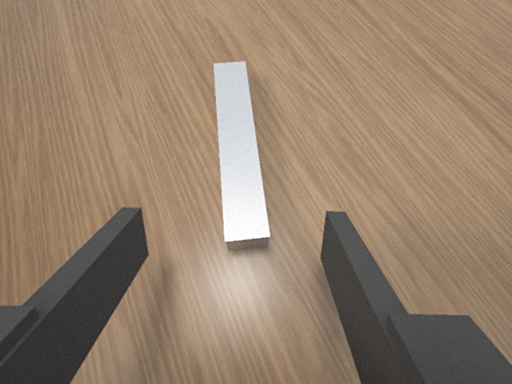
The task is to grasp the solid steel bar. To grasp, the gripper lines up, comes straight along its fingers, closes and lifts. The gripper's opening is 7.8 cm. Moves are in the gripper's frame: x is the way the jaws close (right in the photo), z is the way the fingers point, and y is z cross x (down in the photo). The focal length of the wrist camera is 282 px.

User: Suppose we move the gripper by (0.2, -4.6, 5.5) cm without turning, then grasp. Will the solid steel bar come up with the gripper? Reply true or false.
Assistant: false
